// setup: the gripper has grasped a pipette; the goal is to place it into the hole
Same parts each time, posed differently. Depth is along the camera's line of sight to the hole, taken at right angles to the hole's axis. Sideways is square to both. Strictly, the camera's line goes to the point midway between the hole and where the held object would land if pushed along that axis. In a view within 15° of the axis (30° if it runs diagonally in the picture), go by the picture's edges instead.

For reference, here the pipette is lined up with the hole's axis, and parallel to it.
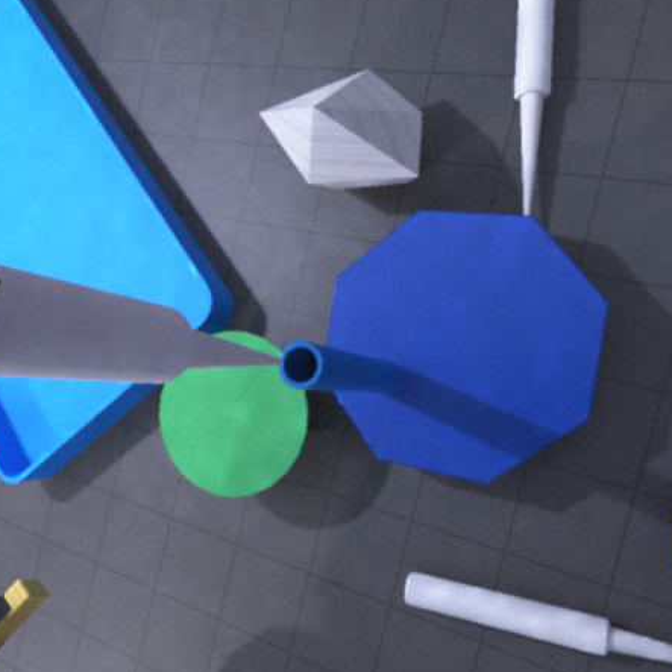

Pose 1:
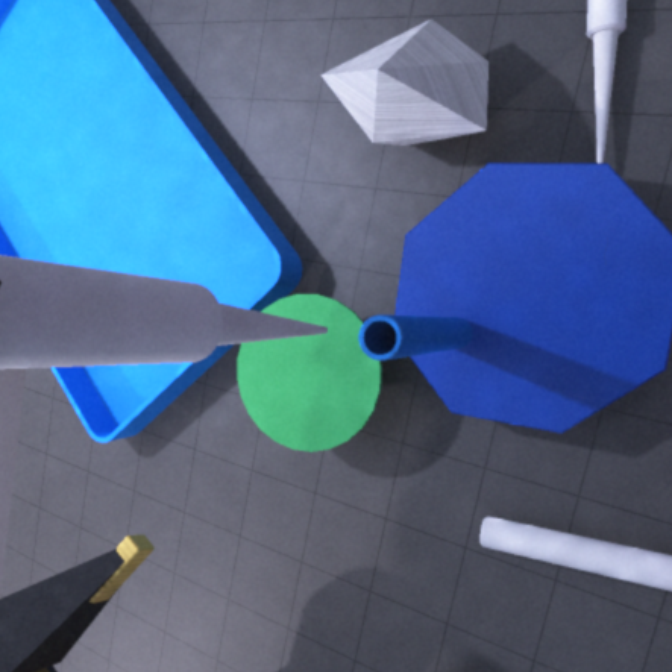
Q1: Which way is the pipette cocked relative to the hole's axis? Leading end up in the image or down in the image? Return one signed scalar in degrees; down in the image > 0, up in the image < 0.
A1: 2
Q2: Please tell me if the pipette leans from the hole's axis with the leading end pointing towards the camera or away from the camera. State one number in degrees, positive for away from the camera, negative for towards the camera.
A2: -1
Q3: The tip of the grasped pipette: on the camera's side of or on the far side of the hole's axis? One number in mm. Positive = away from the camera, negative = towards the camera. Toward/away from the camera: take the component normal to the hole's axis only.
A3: 2.3
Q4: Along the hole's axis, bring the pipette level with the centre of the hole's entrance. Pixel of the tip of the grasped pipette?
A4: (371, 329)
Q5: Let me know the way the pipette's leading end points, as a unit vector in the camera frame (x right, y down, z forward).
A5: [0.51, -0.02, 0.86]

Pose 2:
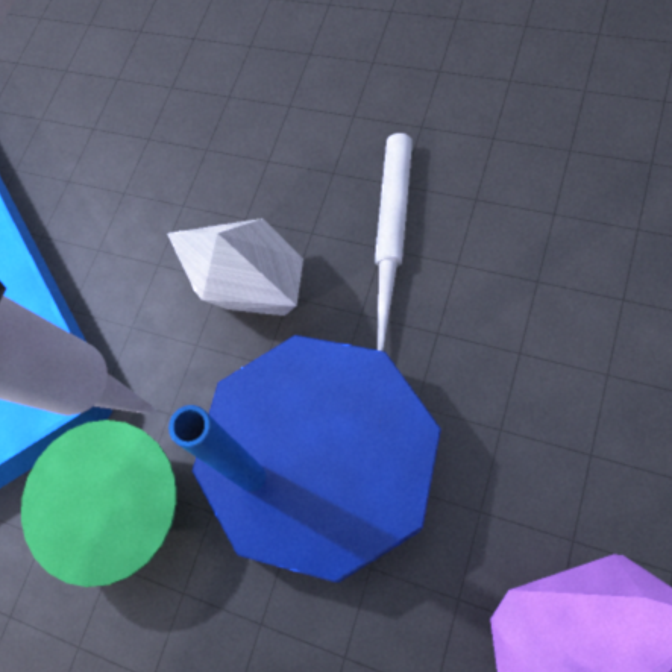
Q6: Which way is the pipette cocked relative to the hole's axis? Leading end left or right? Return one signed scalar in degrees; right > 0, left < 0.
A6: -4
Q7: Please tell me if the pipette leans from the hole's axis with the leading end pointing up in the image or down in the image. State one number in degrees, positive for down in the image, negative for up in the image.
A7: -8
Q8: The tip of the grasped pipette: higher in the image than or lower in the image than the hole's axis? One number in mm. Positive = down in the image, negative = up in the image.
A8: 2.4
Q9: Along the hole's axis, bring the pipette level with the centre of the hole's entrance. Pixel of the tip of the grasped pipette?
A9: (184, 434)
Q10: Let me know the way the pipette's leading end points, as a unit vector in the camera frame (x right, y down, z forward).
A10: [0.11, 0.18, 0.98]

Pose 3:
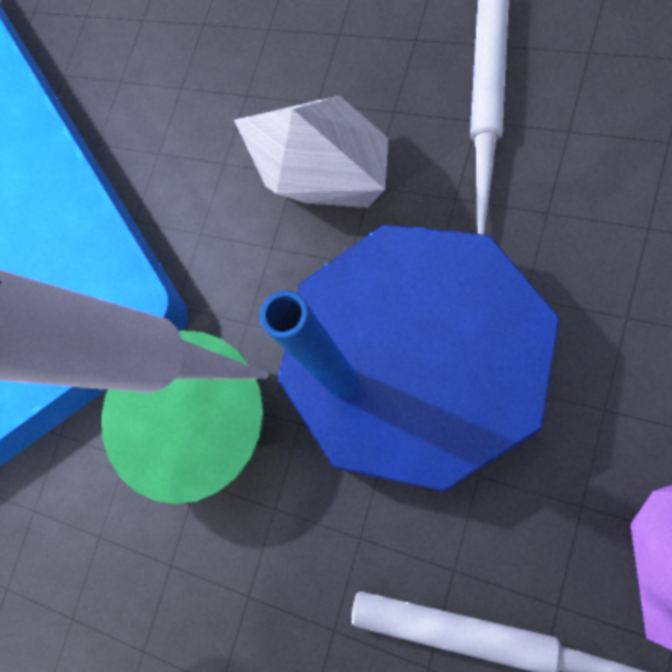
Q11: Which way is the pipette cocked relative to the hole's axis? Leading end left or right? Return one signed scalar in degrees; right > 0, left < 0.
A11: 6
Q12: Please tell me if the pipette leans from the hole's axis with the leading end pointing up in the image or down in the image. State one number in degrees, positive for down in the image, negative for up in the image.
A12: -7
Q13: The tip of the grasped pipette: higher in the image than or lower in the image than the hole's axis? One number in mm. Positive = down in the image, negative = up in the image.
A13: 15.3
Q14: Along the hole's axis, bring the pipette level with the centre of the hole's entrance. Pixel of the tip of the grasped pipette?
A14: (269, 378)
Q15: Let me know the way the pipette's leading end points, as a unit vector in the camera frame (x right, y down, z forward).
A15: [0.38, 0.08, 0.92]

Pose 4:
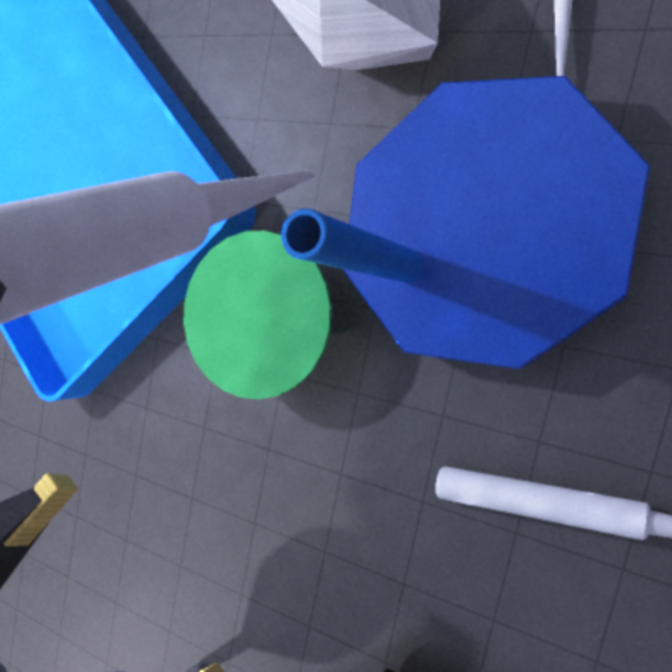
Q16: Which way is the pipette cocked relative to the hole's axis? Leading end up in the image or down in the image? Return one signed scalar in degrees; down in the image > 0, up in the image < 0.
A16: -17
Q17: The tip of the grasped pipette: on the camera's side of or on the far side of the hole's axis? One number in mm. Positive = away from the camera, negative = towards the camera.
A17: -2.2
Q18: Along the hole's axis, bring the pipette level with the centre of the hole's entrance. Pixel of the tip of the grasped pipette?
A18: (332, 184)
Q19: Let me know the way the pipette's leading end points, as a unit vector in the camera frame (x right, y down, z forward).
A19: [0.48, -0.36, 0.80]
